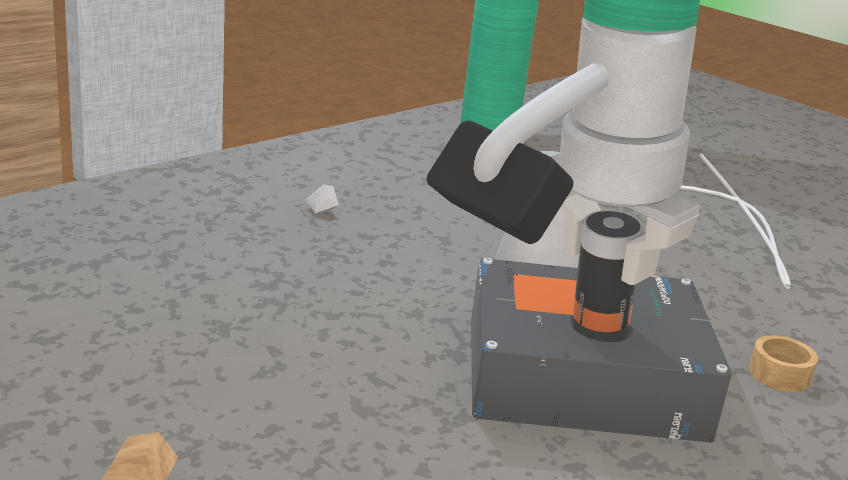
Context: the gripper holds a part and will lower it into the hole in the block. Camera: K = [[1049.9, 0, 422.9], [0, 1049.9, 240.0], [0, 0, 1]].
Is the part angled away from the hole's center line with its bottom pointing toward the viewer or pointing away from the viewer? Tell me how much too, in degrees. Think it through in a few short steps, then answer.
If it were straight, the part would be seen about 62° from end-on
It's seen about 57° from end-on
Its top leans 62 - 57 = 5° toward the viewer, so its bottom points away from the viewer
So: Away, 5 deg
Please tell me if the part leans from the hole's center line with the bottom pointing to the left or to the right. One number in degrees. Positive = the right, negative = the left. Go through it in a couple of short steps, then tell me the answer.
Bottom at (601, 316)
50 mm back along its center line: (611, 241)
If it were straight, that would be at (617, 238)
The difference has a component of 5.3 px to the left
At about 1.83 px/mm, that's 5.3 / 1.83 = 2.9 mm
Its top leans asin(2.9 / 50) = 3° that way, so its bottom points to the right
So: 3
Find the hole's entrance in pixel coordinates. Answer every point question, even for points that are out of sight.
(601, 325)
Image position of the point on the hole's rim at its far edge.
(603, 312)
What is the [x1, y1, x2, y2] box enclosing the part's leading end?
[573, 300, 630, 332]
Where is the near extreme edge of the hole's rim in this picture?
(598, 339)
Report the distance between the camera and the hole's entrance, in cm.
61.9 cm
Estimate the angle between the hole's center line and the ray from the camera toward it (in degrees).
61 deg
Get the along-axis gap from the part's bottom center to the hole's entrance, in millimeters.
5.6 mm
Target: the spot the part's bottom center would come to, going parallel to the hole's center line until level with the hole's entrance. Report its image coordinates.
(600, 324)
